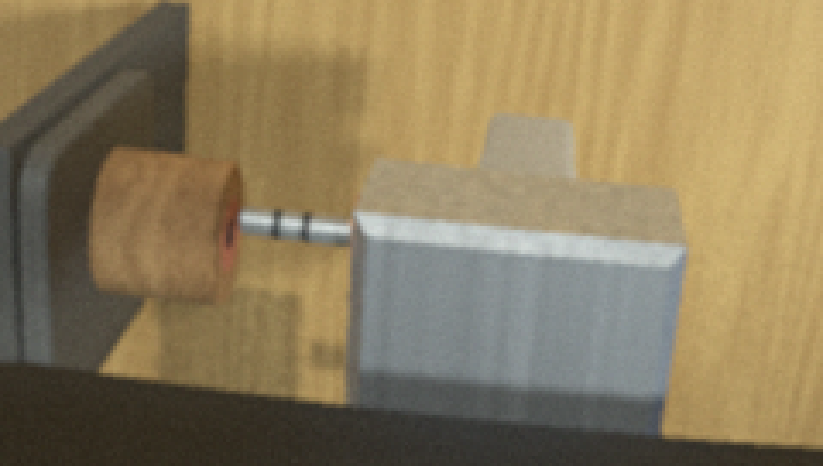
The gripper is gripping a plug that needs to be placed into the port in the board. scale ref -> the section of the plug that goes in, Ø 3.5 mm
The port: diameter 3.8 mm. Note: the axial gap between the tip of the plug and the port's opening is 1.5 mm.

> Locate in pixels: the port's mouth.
(229, 234)
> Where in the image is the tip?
(240, 219)
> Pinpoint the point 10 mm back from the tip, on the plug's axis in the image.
(322, 229)
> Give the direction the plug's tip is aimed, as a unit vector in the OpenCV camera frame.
[-0.99, -0.10, -0.08]
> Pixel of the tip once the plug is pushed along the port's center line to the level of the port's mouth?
(228, 218)
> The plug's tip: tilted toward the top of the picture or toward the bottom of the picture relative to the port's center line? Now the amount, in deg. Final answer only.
0°
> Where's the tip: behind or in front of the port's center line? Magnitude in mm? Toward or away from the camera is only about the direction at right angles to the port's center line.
In front, 1.9 mm
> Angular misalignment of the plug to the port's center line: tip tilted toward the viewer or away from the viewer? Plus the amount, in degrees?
Unclear from this view: somewhere between 12° toward and 17° away. A closer look or another angle would help.
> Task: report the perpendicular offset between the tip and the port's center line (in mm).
2.6 mm
